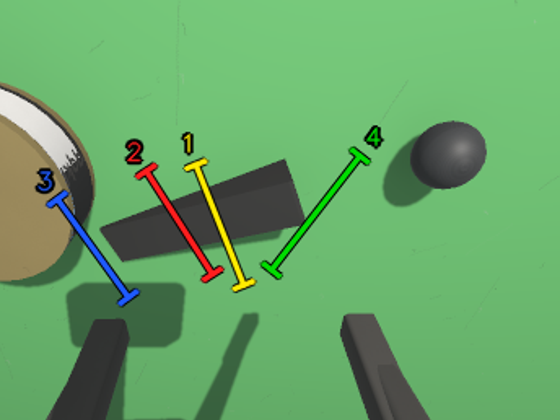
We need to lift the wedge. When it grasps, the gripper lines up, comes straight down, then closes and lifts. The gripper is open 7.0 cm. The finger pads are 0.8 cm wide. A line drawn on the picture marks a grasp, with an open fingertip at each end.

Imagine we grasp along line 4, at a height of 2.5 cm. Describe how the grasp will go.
A finger catches its edge, and pushes it aside.
